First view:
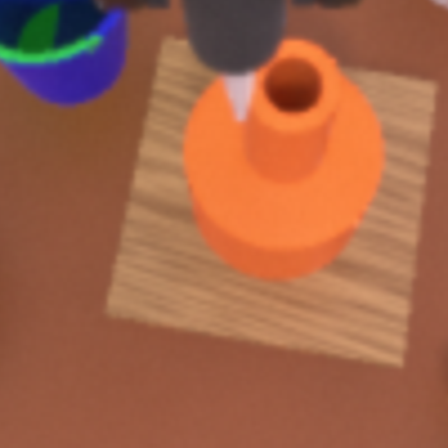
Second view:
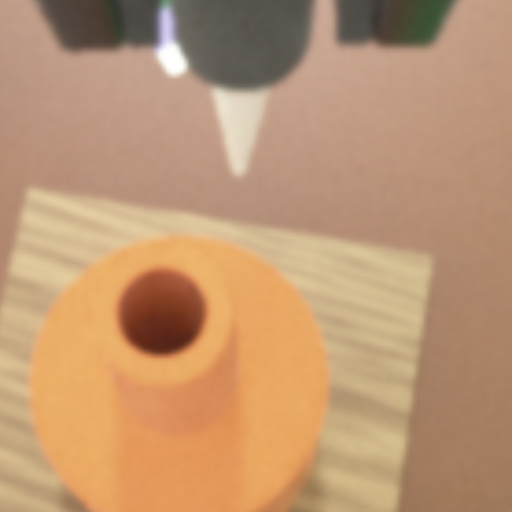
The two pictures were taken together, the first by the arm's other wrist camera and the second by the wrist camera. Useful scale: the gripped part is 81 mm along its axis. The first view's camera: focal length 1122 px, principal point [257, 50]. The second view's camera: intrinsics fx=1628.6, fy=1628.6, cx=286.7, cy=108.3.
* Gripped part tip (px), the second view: [239, 169]
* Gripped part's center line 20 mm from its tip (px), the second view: [240, 93]
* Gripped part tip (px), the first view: [241, 117]
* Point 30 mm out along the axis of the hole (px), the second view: [141, 233]
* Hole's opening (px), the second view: [161, 312]
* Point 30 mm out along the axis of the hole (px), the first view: [304, 11]
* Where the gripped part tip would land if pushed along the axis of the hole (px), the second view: [241, 217]
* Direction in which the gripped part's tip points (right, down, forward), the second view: [-0.03, 0.35, 0.94]
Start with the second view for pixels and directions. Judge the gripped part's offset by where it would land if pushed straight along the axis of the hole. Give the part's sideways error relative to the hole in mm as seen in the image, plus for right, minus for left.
+7.9 mm
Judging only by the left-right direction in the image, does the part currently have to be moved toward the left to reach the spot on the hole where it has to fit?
Yes
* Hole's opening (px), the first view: [293, 85]
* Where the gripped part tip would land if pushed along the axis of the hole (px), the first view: [240, 148]
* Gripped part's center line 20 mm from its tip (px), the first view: [238, 70]
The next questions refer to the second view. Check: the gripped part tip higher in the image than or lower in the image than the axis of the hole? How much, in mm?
9.9 mm higher
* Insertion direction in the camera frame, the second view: [-0.02, 0.34, 0.94]
